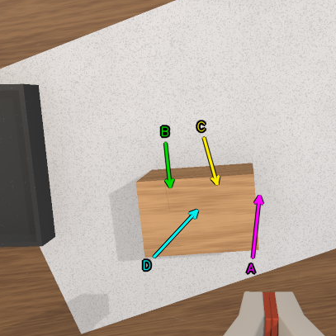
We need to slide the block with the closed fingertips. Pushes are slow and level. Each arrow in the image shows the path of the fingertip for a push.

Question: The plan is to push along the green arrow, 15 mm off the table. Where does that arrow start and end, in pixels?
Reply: From (165, 143) to (170, 186)

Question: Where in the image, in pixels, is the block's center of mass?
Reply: (201, 207)

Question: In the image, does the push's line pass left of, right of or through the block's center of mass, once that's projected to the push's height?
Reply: Left of it

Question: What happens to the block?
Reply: It slides, and turns counterclockwise by about 10° (seen from above).
